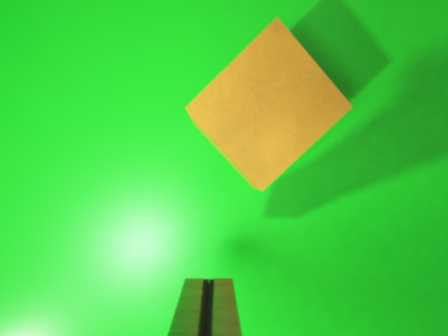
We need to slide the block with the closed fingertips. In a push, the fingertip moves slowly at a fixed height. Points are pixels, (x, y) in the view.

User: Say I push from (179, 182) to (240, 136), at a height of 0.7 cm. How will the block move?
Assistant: It slides along with almost no turn.

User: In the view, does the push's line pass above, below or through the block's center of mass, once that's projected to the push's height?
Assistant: Through it

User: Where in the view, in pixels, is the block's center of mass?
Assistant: (263, 116)

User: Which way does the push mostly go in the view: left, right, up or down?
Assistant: right
